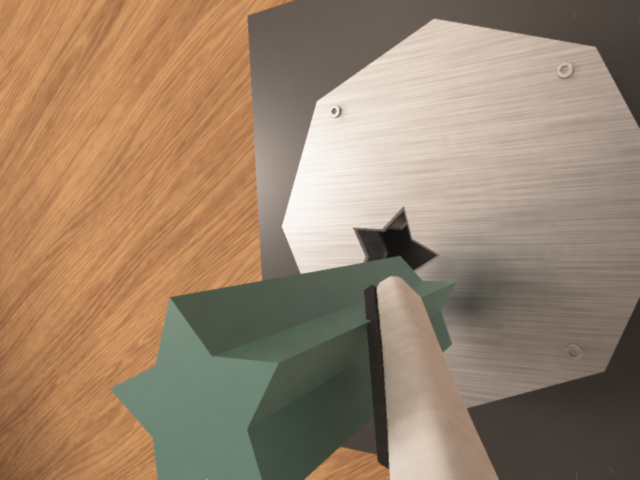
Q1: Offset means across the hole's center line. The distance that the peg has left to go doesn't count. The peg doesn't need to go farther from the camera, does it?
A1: Yes, it does.
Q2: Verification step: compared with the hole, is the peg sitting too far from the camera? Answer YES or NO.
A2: NO
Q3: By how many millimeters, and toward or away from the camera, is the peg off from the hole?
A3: 7 mm toward the camera.
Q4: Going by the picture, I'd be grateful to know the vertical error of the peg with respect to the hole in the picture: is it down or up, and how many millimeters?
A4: Down, 15 mm
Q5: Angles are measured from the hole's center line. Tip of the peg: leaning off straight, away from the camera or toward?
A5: Away
